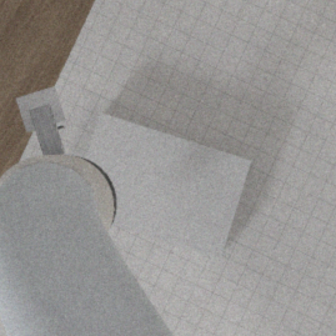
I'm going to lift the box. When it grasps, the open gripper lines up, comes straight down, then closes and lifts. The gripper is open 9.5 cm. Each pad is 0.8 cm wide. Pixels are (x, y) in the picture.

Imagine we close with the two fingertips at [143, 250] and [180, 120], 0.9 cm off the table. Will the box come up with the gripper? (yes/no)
yes
